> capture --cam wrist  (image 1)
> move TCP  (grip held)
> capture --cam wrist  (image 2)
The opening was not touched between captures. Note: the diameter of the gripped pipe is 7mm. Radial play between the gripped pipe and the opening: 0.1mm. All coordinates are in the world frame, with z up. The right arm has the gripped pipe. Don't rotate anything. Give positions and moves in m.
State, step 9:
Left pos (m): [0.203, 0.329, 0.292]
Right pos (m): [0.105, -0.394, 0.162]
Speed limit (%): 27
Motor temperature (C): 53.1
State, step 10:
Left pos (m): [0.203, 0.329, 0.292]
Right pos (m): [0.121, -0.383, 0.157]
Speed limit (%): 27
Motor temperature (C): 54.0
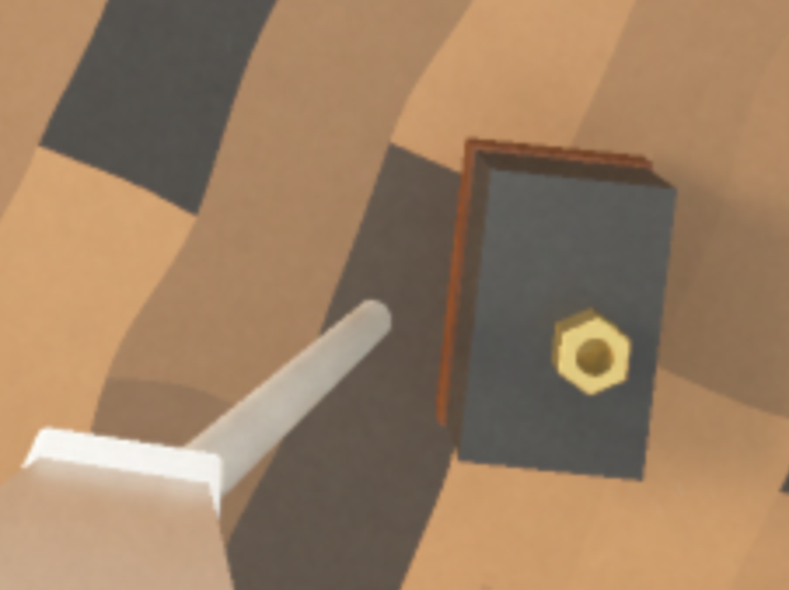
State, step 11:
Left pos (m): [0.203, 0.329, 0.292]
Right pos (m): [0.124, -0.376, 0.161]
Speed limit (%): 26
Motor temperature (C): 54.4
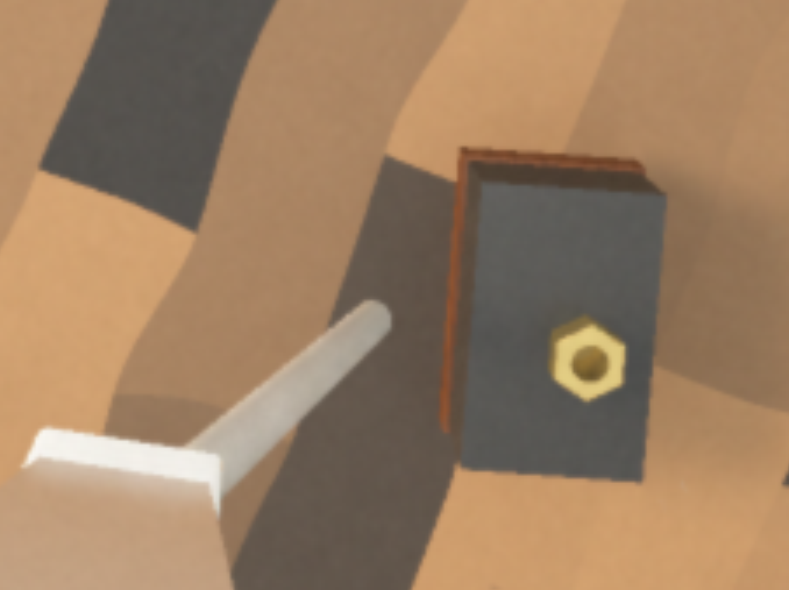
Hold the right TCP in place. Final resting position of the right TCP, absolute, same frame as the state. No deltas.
[0.124, -0.376, 0.161]
